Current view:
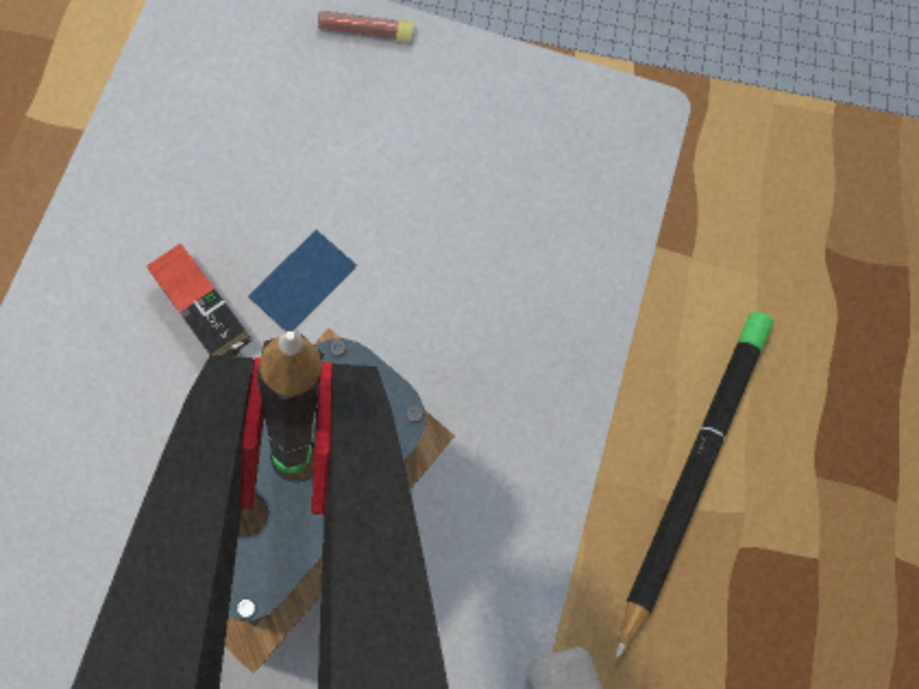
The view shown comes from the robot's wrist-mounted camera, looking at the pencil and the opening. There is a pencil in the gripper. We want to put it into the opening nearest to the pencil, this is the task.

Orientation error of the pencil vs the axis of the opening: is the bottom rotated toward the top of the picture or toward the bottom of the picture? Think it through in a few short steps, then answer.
Bottom at x=291, y=454
50 mm back along its center line: x=291, y=431
If it were straight, that would be at x=292, y=413
The difference has a component of 17.6 px toward the bottom of the picture
At about 4.82 px/mm, that's 17.6 / 4.82 = 3.7 mm
Its upper end leans asin(3.7 / 50) = 4° that way, so its bottom points toward the top of the picture
Final answer: up
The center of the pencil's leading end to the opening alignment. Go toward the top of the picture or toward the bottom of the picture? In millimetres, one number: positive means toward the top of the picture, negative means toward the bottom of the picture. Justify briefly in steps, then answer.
Bottom at x=291, y=454, opening at x=295, y=456
Gap along the axis ≈ 0.4 mm
Pushed straight in, it lands at x=291, y=454
Its miss has a component of 2.0 px toward the top of the picture
Scale that way ≈ 3.99 px/mm
Offset = 2.0 / 3.99 = 0.5 mm
Final answer: -0.5
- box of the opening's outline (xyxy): [273, 434, 318, 479]
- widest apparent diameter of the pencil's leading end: 30 px
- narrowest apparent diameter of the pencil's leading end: 30 px
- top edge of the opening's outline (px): x=295, y=434
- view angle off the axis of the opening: 9°
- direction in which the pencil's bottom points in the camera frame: [0.01, 0.28, 0.96]
